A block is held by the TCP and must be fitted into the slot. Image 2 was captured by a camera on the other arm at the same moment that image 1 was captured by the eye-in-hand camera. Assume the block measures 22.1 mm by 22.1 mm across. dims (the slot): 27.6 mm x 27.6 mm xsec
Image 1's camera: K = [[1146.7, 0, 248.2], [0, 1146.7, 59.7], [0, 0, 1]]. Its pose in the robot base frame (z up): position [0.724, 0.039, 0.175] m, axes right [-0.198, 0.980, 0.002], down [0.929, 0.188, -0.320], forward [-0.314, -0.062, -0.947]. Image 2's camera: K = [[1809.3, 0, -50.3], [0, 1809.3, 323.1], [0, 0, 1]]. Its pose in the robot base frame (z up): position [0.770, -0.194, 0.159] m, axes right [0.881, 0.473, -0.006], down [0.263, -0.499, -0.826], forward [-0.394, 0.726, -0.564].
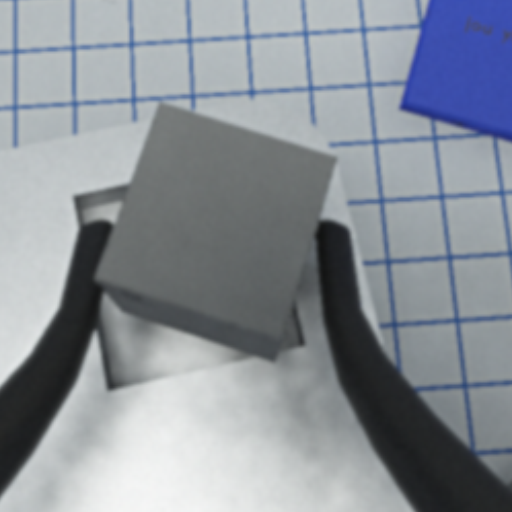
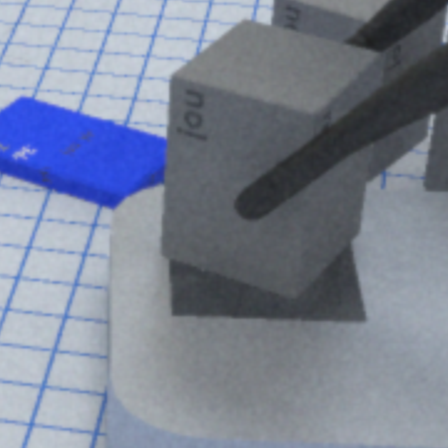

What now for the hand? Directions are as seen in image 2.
Turn the block 31 degrees counterclockwise, as seen from its upper end. Move the block 5.3 mm to the near side. Then guide it straight in.
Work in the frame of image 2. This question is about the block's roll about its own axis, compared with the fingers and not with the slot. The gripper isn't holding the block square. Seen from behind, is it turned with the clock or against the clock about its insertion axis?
It's turned with the clock.
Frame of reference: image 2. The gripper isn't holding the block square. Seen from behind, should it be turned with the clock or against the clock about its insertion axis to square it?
It should be turned against the clock.
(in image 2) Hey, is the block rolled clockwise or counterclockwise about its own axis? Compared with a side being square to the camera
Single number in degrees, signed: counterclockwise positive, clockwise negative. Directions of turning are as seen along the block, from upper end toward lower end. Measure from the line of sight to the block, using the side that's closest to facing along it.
-24
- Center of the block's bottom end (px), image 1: (223, 260)
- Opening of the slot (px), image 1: (186, 269)
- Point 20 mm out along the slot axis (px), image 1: (178, 245)
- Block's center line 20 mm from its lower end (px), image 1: (220, 233)
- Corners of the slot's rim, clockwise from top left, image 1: (72, 195), (261, 154), (305, 346), (106, 391)
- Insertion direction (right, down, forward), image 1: [0.00, 0.32, 0.95]
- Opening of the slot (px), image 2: (262, 267)
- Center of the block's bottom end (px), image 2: (260, 245)
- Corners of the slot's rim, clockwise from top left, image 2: (166, 216), (346, 221), (367, 322), (171, 315)
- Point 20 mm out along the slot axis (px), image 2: (275, 148)
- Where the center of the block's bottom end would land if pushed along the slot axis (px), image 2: (260, 248)
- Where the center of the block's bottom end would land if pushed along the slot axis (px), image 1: (223, 261)
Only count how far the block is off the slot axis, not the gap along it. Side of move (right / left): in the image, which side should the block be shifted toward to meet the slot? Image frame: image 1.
Left
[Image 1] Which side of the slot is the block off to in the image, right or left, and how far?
Right, 5.2 mm
